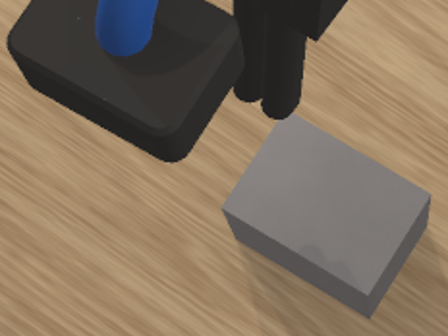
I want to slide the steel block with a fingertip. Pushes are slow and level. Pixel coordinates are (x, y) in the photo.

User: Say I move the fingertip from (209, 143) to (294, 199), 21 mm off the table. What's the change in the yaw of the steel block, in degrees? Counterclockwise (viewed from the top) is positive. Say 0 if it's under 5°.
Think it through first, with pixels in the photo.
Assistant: In the photo, it goes mostly right.
The center of mass is at (329, 217). Projected to the push's height, it's at (329, 222).
The push's line passes through the center of mass.
Pushing right, through the center of mass, slides it with almost no turn.
Answer: 0
